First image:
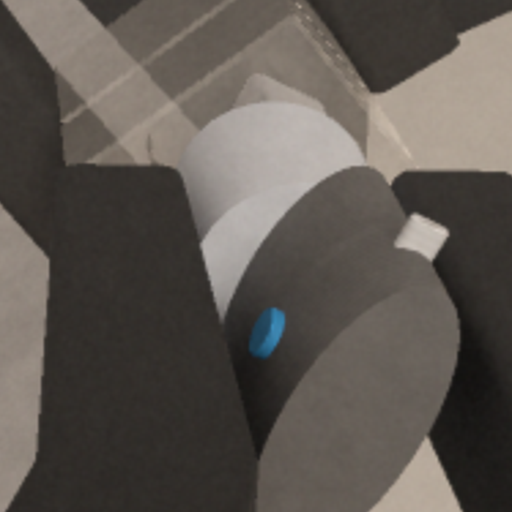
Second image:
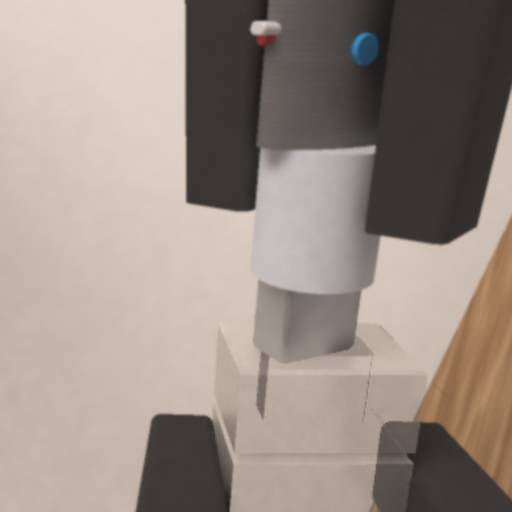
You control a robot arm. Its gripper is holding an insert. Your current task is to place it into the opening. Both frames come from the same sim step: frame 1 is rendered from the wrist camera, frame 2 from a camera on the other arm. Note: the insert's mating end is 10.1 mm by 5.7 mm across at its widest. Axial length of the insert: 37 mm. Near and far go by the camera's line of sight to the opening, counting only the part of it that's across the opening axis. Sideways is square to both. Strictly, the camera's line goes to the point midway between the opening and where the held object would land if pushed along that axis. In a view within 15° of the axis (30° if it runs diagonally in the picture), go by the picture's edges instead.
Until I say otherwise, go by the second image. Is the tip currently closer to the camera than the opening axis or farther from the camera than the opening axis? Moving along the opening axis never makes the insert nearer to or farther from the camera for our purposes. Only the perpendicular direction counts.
Closer
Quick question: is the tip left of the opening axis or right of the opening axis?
Left
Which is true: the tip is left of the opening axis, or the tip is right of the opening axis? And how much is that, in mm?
1 mm left
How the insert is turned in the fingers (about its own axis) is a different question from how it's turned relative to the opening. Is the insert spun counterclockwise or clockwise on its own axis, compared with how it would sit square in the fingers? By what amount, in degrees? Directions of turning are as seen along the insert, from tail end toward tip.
25° clockwise
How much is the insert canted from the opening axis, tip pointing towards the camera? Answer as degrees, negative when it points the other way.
-3
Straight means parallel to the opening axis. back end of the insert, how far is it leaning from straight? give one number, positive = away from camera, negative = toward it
-3°
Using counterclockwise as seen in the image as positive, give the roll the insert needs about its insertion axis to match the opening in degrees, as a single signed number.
-25
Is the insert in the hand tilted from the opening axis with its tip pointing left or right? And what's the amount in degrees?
1° left
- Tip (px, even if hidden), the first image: (253, 147)
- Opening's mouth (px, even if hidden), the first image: (243, 175)
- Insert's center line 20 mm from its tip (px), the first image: (297, 272)
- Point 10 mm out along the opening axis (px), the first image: (266, 239)
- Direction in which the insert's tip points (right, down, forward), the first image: [0.06, -0.29, 0.95]
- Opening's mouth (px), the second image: (316, 344)
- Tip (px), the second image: (302, 346)
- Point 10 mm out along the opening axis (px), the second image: (326, 256)
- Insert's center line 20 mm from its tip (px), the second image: (324, 161)
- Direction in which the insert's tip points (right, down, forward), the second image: [-0.02, 0.92, 0.40]
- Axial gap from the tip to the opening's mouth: 0 mm
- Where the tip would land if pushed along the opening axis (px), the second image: (302, 349)
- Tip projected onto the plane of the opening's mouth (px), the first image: (253, 145)
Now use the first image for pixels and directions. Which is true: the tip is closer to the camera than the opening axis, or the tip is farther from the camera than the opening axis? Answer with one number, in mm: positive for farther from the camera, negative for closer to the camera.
-2
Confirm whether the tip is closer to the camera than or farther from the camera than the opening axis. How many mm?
2 mm closer
